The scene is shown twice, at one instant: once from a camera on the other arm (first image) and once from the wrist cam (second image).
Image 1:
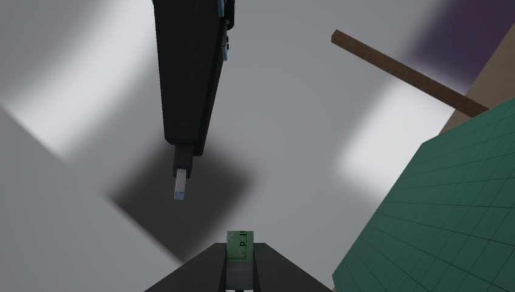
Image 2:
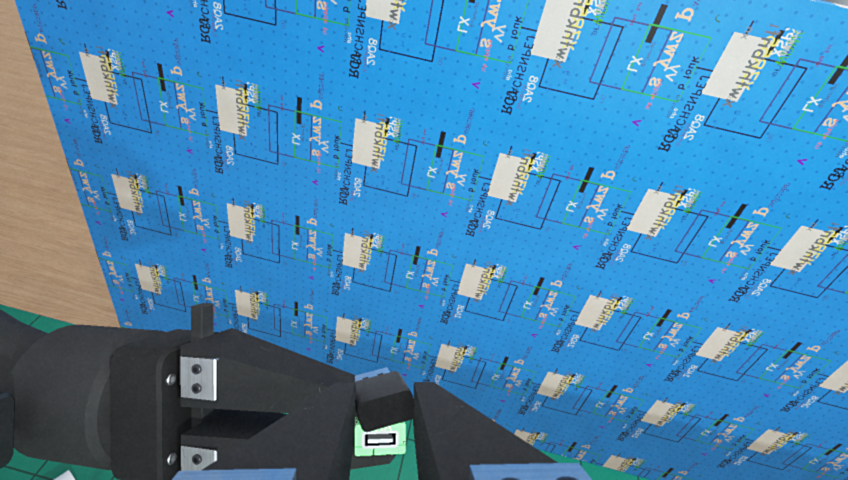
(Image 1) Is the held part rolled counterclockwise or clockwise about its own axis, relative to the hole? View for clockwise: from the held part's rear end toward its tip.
counterclockwise
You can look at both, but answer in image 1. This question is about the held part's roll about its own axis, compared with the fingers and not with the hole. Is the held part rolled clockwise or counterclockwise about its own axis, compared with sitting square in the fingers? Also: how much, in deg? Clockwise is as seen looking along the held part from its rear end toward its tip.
12° counterclockwise
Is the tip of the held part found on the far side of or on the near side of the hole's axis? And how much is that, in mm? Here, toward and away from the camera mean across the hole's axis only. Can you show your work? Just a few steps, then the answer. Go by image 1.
Image 1: tip at [179, 196], hole at [240, 232]
Image 2: tip at [372, 377], hole at [380, 439]
Let g be the gap along the axis, d the offset away from image 1's camera, and s the offset to the right in image 1
s ≈ -30.1 mm
In image 1 it looks 16.7 mm out along the axis: 1.0 g - 0.07 d - 0.01 s = 16.7
In image 2 it looks -0.7 mm across the axis (right is positive): 1.0 d - 0.01 s = -0.7
Solving: g = 16.3 mm, d = -1.0 mm
Final answer: 1.0 mm to the near side
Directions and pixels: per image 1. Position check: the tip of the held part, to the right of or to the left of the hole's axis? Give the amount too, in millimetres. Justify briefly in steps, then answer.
Tip at [179, 196], hole at [240, 232]
Gap along the axis ≈ 16.4 mm
Pushed straight in, it lands at [176, 231]
Its miss has a component of 64.3 px left
Scale that way ≈ 2.14 px/mm
Offset = 64.3 / 2.14 = 30.0 mm
Final answer: 30.0 mm left
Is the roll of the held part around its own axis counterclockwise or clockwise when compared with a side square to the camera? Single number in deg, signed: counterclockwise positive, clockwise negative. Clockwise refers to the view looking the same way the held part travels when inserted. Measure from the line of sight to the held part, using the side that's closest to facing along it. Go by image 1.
0
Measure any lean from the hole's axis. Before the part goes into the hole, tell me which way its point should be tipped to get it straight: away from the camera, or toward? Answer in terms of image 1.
Away
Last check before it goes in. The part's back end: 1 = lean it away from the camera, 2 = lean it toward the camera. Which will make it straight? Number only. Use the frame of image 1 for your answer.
2
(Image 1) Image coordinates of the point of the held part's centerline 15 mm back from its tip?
[182, 167]
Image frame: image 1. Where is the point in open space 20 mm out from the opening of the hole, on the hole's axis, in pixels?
[241, 191]
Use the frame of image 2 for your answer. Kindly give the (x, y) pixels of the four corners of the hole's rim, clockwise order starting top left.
[364, 434], [396, 432], [396, 444], [364, 446]
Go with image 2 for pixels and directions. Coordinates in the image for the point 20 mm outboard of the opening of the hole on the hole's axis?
[383, 465]
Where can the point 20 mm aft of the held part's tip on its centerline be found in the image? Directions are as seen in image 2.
[381, 397]
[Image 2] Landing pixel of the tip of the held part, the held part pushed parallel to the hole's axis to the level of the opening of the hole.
[370, 363]
